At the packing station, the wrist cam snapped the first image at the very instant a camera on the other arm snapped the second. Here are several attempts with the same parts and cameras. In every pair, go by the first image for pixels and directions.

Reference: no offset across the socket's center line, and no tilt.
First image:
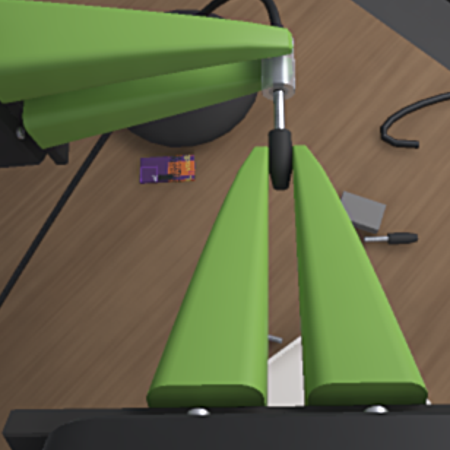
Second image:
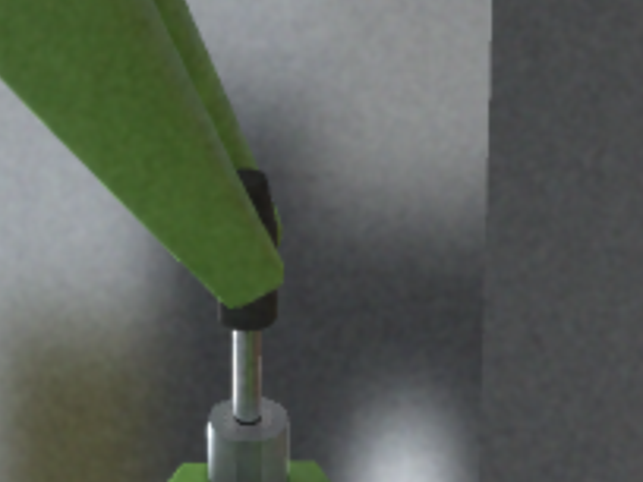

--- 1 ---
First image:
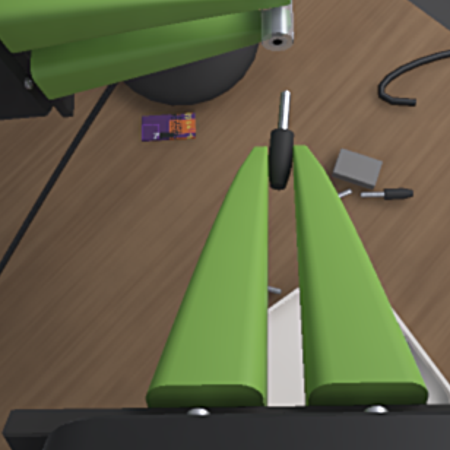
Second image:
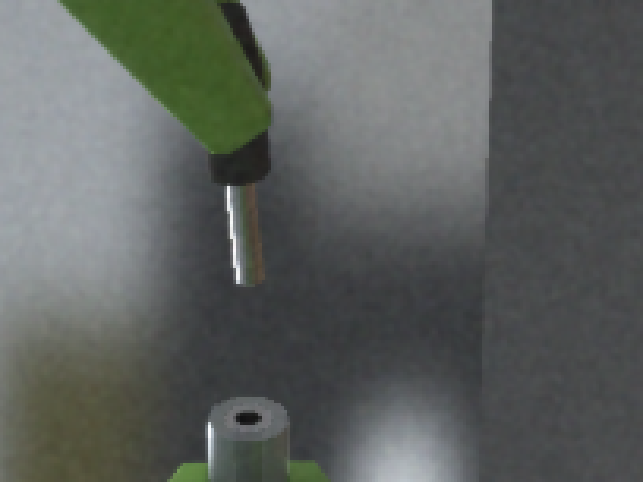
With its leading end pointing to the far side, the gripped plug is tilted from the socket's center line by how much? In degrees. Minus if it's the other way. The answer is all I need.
5
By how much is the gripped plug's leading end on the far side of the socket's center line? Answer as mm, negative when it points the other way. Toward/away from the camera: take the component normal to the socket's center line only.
0.6
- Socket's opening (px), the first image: (277, 42)
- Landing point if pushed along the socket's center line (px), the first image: (284, 42)
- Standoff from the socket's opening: 22.4 mm

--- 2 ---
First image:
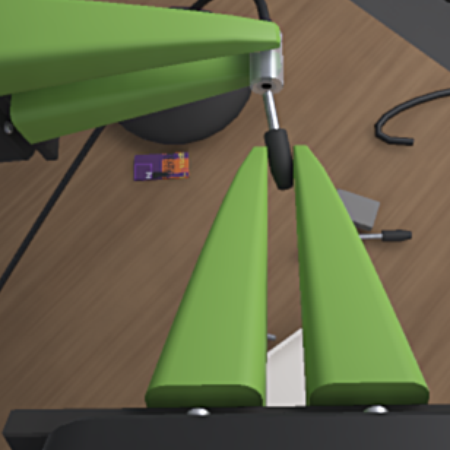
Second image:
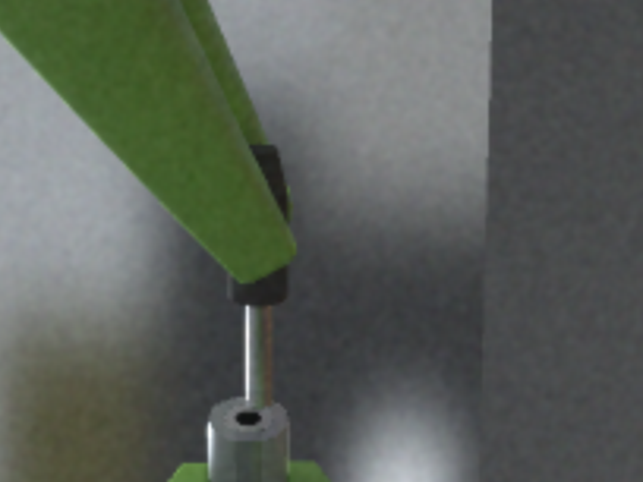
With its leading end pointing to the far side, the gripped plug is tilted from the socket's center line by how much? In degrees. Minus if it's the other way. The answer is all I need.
0
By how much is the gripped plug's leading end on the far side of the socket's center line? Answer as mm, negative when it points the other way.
1.8
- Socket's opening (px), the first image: (266, 86)
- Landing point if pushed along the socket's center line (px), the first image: (267, 88)
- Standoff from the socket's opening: 2.0 mm

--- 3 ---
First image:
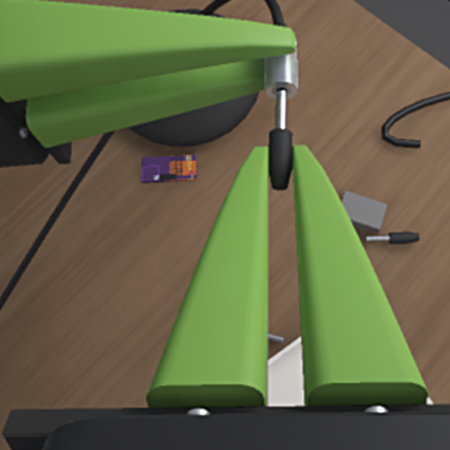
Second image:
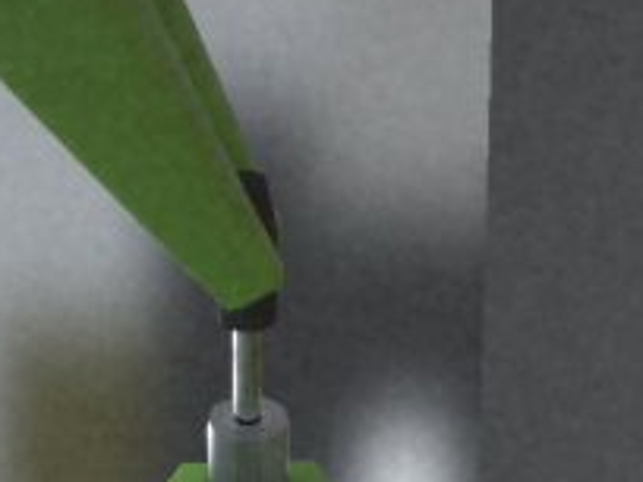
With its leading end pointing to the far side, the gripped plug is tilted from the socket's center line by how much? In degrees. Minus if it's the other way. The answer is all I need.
0
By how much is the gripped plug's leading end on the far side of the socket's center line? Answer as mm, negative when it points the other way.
0.0
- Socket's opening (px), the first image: (281, 90)
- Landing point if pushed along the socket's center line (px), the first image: (281, 90)
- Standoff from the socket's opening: 0.6 mm

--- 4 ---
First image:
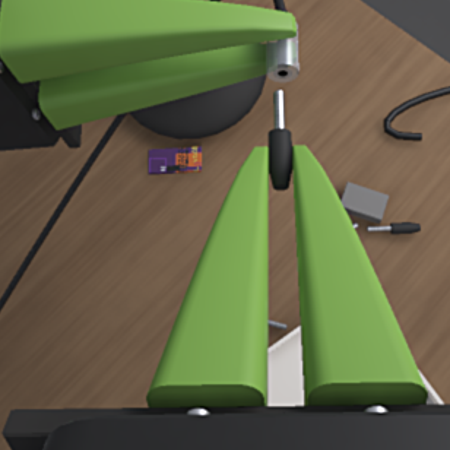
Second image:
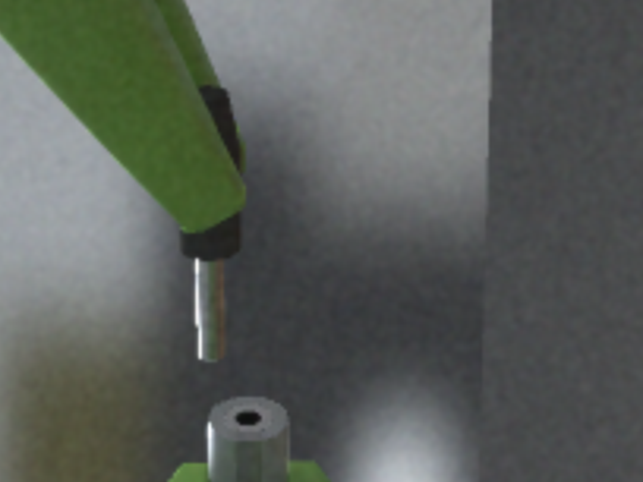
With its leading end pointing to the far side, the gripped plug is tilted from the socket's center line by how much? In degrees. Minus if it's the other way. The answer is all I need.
0
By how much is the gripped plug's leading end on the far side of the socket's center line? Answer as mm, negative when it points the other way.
-5.3
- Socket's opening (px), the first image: (282, 73)
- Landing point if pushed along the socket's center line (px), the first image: (278, 65)
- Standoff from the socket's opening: 12.2 mm

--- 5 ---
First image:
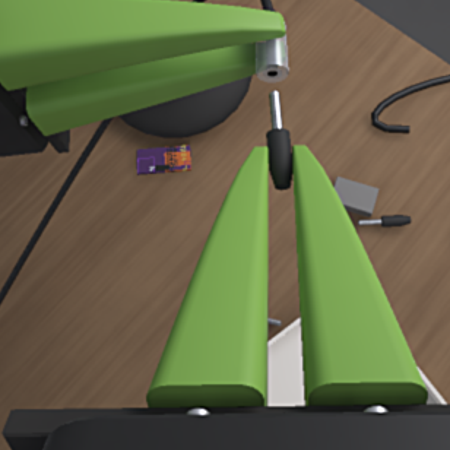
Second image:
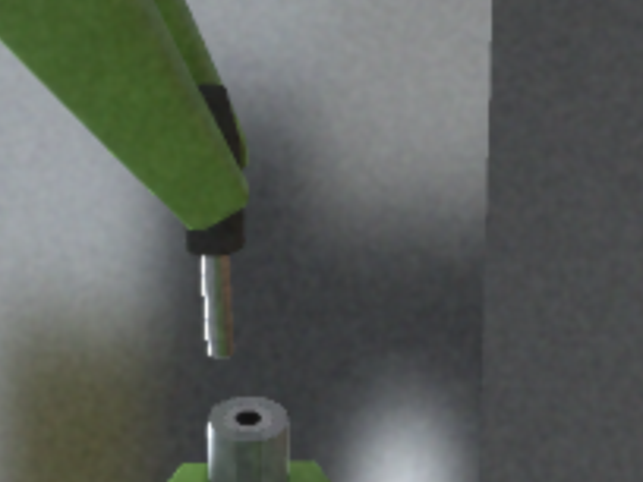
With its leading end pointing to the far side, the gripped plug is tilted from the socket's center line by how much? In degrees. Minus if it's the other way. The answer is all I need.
2
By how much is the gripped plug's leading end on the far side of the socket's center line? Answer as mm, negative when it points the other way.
-3.9
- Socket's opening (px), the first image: (272, 73)
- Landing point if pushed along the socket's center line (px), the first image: (272, 67)
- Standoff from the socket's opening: 11.6 mm
